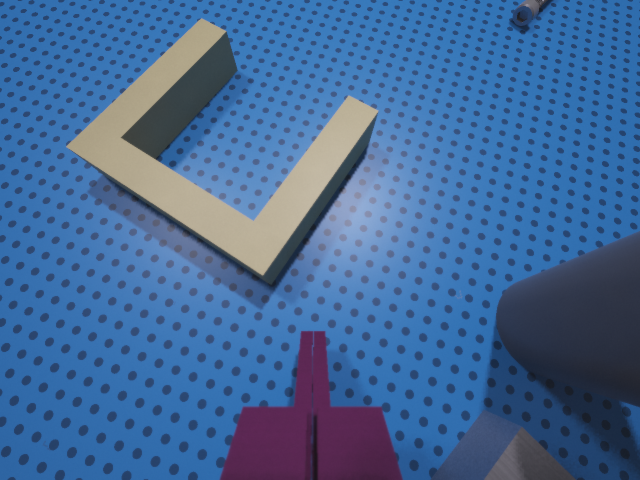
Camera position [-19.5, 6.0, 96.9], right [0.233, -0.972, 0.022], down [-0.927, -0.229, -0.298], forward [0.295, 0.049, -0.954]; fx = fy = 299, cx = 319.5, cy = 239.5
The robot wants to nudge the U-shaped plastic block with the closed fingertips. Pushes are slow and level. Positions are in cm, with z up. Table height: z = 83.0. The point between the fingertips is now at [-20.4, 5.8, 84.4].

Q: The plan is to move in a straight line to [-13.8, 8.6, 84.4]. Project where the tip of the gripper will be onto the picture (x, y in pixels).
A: [288, 194]

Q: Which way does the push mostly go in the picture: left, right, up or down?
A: up

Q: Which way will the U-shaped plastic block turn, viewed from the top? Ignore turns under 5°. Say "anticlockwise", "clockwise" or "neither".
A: anticlockwise
